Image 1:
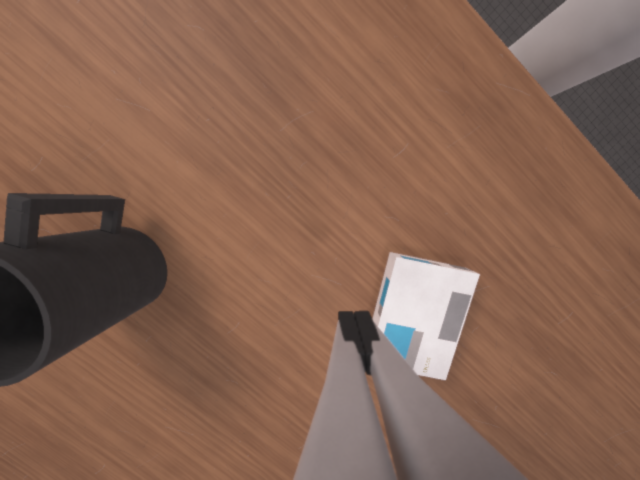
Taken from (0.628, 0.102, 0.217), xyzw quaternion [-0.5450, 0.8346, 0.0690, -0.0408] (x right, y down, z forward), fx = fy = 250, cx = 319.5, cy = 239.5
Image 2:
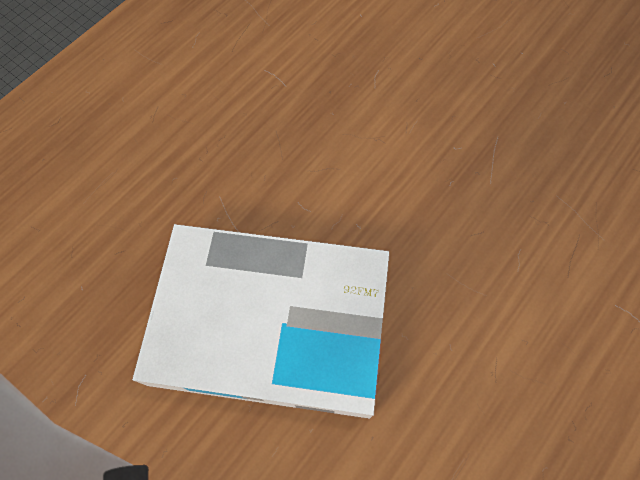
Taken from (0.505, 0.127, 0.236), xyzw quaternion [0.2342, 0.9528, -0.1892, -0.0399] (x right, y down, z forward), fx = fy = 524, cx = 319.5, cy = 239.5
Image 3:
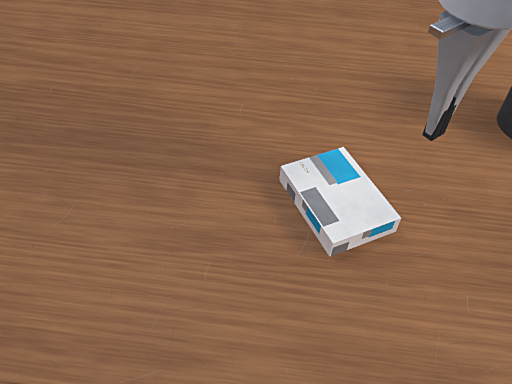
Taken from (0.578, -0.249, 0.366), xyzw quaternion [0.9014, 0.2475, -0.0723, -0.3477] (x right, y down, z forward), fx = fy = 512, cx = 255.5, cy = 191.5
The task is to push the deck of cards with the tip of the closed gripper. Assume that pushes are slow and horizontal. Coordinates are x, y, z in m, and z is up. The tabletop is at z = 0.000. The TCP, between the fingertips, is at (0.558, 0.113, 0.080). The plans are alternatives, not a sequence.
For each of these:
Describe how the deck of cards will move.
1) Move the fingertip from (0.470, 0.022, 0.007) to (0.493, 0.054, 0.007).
It slides along with almost no turn.
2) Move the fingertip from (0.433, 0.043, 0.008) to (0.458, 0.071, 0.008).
It slides, and turns clockwise by about 20° (seen from above).
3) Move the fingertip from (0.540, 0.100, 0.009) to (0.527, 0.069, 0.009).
It slides, and turns clockwise by about 20° (seen from above).
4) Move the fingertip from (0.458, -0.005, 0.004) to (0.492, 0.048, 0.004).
It slides along with almost no turn.
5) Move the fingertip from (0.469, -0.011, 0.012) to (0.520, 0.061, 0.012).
It slides, and turns counterclockwise by about 35° (seen from above).
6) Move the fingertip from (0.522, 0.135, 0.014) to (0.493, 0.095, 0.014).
It slides, and turns counterclockwise by about 20° (seen from above).
